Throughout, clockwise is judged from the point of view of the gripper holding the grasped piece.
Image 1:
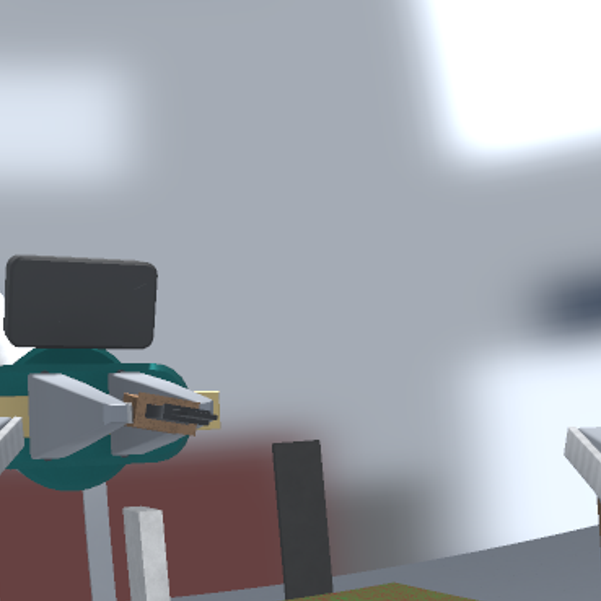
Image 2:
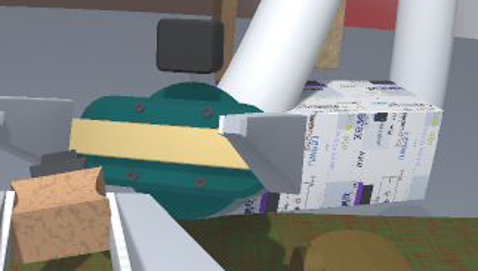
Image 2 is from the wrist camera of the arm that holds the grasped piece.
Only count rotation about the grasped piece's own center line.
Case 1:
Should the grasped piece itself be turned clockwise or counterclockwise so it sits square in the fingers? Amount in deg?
clockwise, 11.2 deg

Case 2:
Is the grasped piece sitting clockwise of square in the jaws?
no
